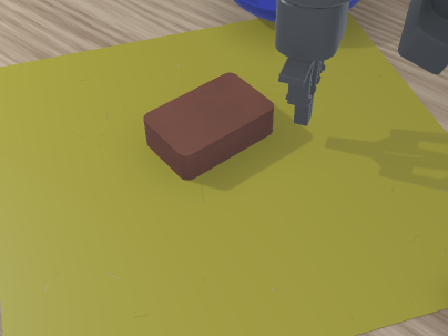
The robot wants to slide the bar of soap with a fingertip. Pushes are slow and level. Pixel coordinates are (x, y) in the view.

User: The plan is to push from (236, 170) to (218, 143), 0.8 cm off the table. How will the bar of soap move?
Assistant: It slides along with almost no turn.
